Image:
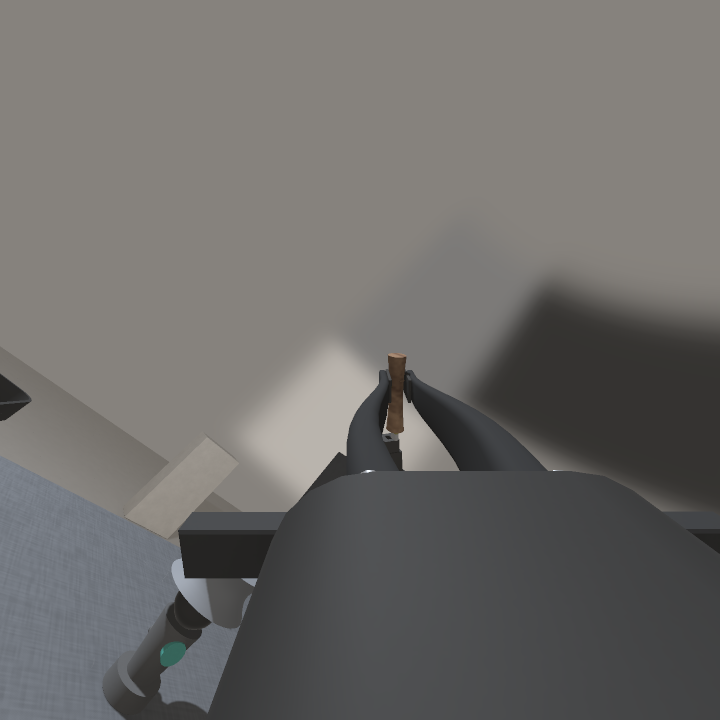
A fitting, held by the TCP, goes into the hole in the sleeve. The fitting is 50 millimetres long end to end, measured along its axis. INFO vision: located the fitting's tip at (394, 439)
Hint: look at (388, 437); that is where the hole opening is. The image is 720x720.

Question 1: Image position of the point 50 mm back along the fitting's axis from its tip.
(397, 355)
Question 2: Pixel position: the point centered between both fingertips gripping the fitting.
(395, 379)
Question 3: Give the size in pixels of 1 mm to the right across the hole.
1.6
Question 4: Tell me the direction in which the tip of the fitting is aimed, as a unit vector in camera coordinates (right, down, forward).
[0.00, 0.97, 0.25]
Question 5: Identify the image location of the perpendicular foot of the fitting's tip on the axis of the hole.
(388, 434)
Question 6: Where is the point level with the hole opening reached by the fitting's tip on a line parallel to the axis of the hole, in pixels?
(394, 442)
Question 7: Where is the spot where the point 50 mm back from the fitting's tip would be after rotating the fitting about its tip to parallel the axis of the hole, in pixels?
(393, 354)
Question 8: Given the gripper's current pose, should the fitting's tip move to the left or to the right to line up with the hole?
Left
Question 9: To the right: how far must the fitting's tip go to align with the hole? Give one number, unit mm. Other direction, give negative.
-3.6
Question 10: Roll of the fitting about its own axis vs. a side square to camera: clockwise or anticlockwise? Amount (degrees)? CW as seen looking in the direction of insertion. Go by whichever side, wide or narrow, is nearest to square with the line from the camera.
Hard to tell from this view: probably between 5.0° clockwise and 52.0° anticlockwise. A closer look or another angle would help.
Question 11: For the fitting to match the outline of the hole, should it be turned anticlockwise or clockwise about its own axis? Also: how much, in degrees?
Hard to tell from this view: somewhere between 20.0° clockwise and 36.0° anticlockwise. A closer look or another angle would help.
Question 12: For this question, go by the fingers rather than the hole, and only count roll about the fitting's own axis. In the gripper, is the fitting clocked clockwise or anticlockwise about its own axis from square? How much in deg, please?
Unclear from this view: somewhere between 11.0° anticlockwise and 67.0° anticlockwise. I'd look again from closer, or from another side.
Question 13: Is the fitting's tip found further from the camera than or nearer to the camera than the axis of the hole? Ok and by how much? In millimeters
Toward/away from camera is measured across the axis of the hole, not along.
Nearer, 8.1 mm
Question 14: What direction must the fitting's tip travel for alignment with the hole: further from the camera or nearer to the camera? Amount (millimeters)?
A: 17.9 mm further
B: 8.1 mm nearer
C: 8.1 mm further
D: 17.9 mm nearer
C
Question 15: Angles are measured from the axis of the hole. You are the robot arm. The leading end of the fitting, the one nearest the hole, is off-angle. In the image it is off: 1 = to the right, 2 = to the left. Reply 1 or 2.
2
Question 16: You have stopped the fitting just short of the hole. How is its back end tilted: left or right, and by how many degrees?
Right, 2.4°
